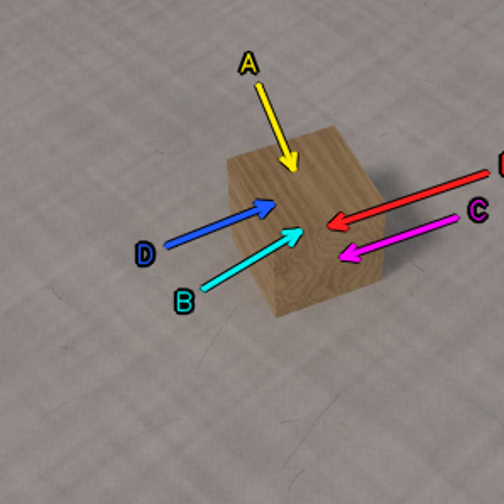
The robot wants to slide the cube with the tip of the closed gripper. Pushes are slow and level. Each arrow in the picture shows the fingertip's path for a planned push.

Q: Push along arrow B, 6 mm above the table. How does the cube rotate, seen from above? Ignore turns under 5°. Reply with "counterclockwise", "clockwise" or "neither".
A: clockwise
